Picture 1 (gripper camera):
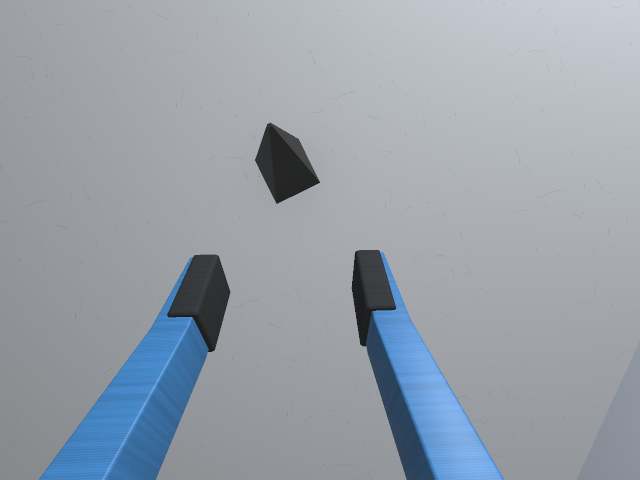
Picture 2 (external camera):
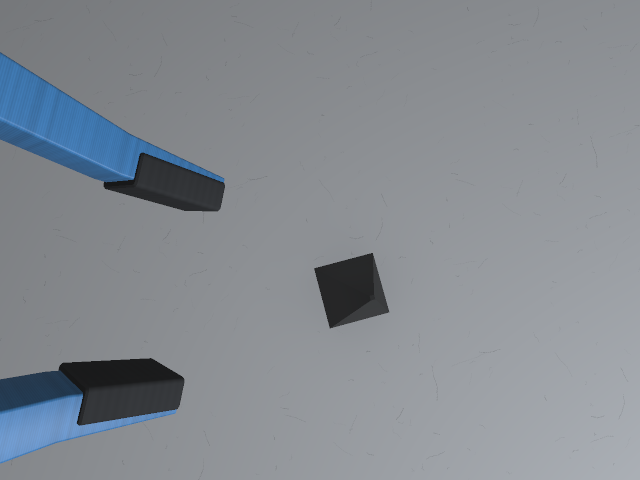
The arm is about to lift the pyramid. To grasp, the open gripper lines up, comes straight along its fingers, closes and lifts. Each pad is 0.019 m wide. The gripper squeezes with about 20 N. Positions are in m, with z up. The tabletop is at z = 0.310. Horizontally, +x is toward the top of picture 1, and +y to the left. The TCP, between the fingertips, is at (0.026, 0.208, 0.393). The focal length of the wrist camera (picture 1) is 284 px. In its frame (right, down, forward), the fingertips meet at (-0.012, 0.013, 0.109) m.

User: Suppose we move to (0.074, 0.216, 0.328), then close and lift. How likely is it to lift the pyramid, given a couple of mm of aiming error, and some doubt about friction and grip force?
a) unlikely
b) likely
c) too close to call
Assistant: b

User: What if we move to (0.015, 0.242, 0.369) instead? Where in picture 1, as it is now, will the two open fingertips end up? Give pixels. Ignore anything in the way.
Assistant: (168, 291) and (273, 288)

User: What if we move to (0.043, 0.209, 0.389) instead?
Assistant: (227, 228) and (350, 225)

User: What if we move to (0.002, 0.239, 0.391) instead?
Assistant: (147, 333) and (273, 329)

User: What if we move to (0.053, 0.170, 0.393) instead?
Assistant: (325, 203) and (451, 200)
